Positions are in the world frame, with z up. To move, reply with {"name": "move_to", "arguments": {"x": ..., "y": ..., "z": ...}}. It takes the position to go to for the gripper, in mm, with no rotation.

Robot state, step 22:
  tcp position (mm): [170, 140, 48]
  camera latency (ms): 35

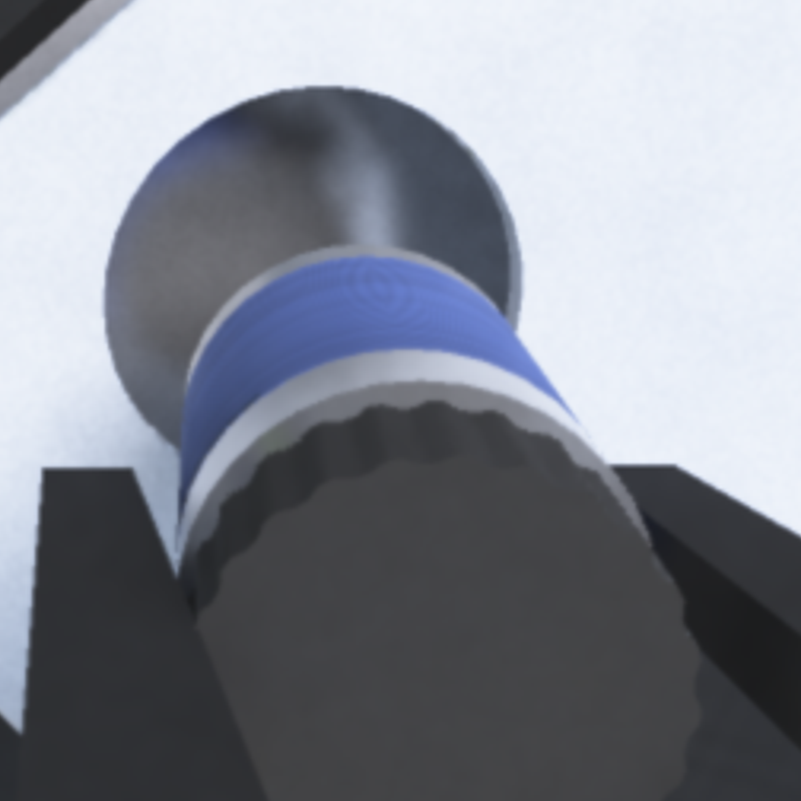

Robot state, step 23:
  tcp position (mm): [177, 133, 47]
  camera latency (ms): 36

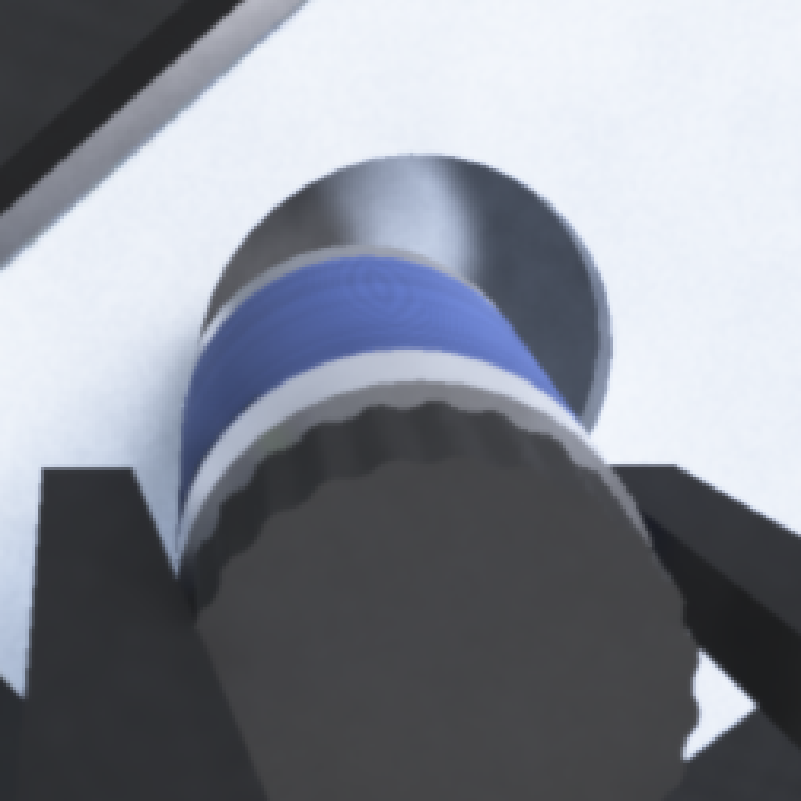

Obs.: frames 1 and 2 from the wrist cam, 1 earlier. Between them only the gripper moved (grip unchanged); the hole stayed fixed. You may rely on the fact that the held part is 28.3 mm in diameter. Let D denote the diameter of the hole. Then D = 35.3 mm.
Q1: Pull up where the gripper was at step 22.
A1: [170, 140, 48]
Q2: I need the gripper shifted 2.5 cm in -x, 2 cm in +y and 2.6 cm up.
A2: {"name": "move_to", "arguments": {"x": 152, "y": 153, "z": 73}}
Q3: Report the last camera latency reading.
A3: 36 ms
